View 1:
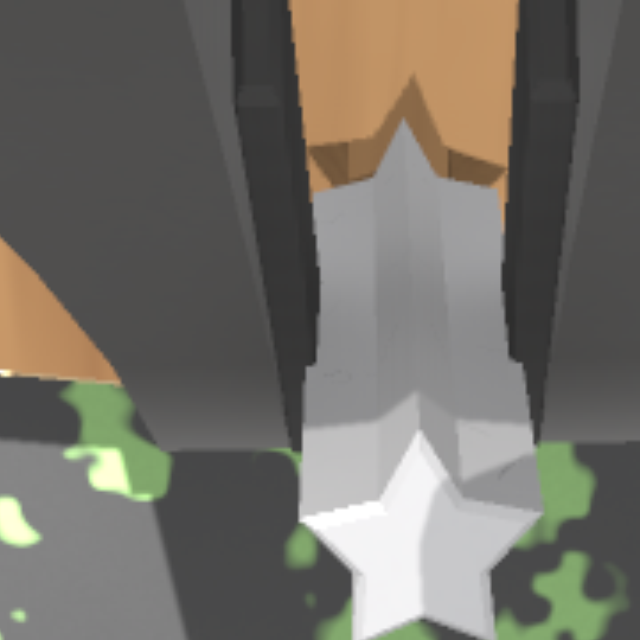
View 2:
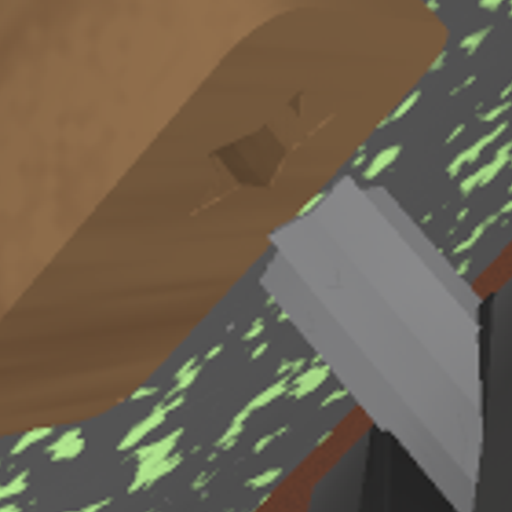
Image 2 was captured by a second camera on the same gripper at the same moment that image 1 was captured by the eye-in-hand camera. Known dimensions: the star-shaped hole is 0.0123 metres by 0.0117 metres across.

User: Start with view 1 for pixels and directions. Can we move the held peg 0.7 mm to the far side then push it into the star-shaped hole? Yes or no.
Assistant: No. Roll the held peg 7° clockwise, as seen from its back end. Then make that move, and push it straight in.
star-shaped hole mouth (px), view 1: (403, 194)
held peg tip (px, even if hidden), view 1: (406, 220)
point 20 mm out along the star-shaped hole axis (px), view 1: (409, 325)
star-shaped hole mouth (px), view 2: (262, 152)
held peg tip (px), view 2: (313, 221)
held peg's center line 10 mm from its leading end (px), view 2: (406, 332)
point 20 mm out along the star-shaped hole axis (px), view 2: (446, 370)
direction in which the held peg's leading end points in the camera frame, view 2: [-0.62, -0.65, 0.43]
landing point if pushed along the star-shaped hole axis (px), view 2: (256, 153)
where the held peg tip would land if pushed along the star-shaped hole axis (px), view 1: (404, 182)
